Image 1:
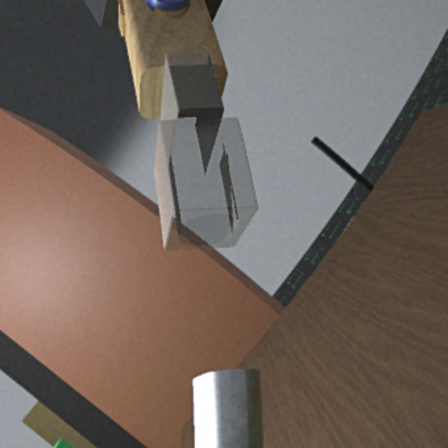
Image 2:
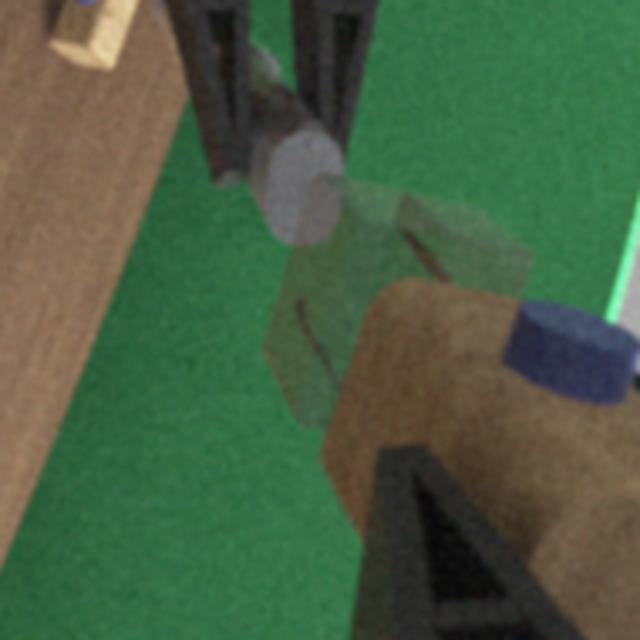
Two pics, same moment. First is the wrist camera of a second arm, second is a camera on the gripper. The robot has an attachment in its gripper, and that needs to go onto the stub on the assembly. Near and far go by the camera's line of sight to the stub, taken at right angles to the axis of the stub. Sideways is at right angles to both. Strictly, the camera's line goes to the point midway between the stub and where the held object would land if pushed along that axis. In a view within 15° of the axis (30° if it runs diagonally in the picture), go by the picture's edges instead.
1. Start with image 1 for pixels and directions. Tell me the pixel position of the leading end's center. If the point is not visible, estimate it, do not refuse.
(207, 231)

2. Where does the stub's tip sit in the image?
(225, 375)

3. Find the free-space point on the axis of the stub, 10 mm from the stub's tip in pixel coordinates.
(222, 323)

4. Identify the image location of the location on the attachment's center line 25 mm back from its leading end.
(189, 127)

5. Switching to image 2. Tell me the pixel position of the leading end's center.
(352, 277)

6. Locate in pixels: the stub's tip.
(304, 189)

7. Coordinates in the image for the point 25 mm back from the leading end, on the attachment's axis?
(413, 357)

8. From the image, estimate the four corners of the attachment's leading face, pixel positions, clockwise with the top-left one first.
(313, 169), (444, 199), (387, 378), (258, 353)

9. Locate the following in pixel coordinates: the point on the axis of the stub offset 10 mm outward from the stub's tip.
(319, 211)

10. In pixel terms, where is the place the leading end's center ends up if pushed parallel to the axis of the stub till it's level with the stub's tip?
(304, 200)

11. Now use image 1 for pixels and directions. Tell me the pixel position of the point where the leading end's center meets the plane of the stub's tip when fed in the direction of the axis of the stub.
(222, 376)

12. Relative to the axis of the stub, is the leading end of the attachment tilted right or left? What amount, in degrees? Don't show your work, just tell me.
0°

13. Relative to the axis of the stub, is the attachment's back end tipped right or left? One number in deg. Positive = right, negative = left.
0

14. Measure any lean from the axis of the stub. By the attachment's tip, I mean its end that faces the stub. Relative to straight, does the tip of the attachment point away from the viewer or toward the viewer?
away

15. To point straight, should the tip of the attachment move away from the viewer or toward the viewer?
toward

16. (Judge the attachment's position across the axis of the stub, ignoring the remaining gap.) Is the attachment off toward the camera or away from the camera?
away from the camera

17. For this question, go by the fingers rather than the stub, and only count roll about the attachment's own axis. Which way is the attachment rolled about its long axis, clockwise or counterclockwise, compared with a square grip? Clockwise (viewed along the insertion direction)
clockwise

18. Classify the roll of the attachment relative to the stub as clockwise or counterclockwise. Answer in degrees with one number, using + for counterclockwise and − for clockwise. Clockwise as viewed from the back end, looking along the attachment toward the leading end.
-12

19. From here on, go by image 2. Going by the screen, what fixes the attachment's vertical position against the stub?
Bring it higher

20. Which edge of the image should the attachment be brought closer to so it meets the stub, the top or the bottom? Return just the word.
top
